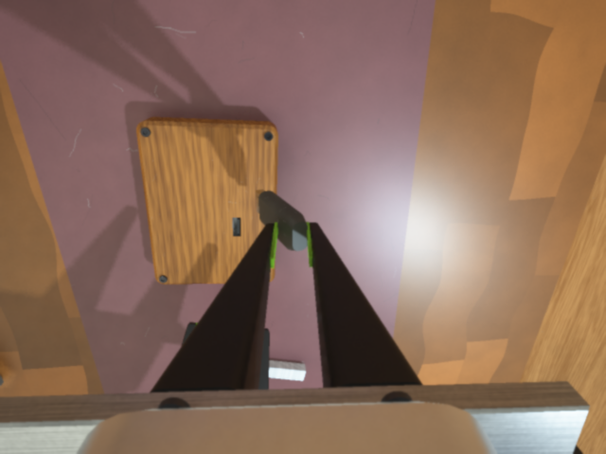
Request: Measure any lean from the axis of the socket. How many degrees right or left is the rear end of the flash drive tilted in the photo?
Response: 18° right.

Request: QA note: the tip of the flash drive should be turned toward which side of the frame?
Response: Right

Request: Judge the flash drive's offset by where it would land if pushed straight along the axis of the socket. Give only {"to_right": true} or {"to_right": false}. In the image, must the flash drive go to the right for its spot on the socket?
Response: {"to_right": false}

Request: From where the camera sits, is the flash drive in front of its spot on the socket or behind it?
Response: in front

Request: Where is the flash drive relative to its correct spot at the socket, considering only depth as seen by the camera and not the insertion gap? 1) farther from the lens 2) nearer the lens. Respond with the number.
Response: 2

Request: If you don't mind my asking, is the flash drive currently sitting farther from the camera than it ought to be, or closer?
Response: closer

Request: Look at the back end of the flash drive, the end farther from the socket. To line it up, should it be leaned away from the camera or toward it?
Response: Away

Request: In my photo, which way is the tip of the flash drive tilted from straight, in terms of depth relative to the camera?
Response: Away from the camera

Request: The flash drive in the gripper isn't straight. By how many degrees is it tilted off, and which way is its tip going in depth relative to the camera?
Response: 5°, tip away from the camera
